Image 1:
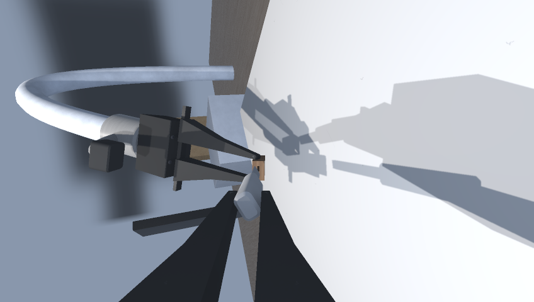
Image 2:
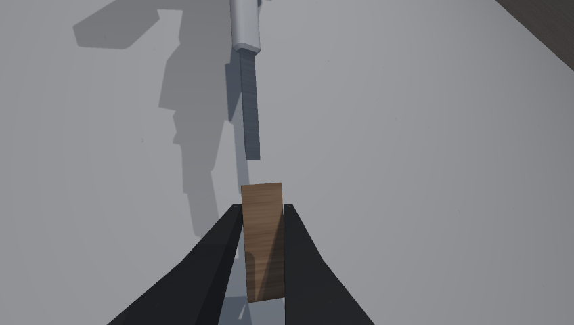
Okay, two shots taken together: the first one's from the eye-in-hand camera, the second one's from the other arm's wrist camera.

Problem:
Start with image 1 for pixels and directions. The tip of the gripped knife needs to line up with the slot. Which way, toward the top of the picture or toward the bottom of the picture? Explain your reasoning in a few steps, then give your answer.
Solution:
Tip at [257, 169], slot at [258, 170]
Gap along the axis ≈ 14.4 mm
Pushed straight in, it lands at [257, 167]
Its miss has a component of 3.0 px toward the top of the picture
Scale that way ≈ 0.85 px/mm
Offset = 3.0 / 0.85 = 3.5 mm
So: Down
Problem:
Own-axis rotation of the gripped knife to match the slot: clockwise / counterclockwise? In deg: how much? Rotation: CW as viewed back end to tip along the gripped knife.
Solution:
Clockwise, 32°
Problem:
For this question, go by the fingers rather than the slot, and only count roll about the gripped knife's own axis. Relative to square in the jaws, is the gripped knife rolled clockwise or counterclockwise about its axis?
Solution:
Counterclockwise
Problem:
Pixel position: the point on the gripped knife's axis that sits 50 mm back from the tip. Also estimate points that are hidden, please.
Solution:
[254, 178]
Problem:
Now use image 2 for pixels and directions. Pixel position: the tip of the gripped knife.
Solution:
[253, 160]
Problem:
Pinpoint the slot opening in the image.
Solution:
[260, 183]
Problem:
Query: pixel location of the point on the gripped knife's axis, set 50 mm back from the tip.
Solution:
[248, 79]
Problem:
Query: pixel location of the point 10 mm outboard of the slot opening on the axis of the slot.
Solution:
[259, 167]
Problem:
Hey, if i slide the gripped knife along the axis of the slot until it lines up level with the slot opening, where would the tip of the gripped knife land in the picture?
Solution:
[254, 184]
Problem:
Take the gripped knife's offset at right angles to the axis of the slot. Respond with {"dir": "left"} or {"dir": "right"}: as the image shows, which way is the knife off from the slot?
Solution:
{"dir": "left"}
